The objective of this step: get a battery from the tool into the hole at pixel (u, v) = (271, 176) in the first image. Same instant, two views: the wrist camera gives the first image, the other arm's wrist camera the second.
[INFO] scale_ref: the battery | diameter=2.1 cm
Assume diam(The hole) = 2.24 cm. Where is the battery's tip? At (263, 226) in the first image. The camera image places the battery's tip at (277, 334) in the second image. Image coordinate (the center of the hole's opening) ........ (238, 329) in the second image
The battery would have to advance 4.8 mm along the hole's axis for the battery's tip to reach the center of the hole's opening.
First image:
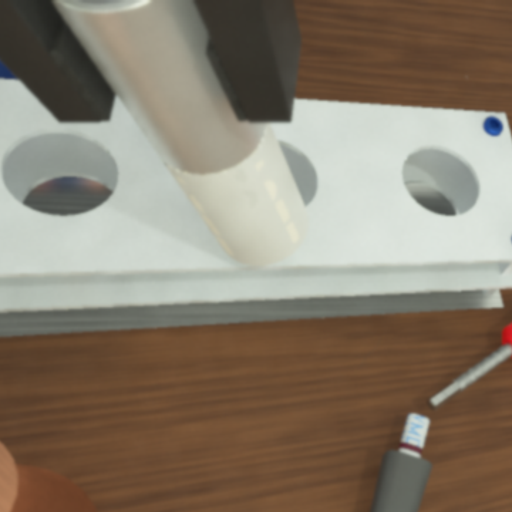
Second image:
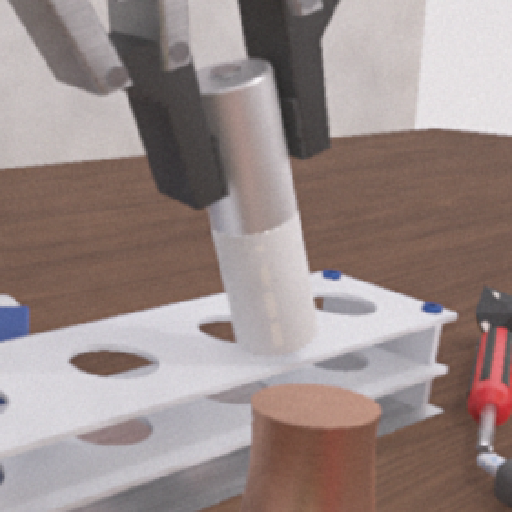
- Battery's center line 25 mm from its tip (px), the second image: (260, 248)
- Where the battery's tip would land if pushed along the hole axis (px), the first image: (261, 237)
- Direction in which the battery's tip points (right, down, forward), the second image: [0.23, 0.86, 0.45]
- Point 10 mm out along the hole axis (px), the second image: (242, 293)
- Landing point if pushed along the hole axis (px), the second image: (275, 351)
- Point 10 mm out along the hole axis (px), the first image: (276, 151)

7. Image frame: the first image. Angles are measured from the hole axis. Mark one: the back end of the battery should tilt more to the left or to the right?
right

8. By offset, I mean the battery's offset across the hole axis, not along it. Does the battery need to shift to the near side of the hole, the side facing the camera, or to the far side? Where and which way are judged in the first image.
far

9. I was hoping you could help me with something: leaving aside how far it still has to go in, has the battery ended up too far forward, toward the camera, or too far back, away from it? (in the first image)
forward
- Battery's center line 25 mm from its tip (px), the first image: (226, 158)

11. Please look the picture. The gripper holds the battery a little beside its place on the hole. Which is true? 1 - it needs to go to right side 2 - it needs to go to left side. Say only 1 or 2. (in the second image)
2

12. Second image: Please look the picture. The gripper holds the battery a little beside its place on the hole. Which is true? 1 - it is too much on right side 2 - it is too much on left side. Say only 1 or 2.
1
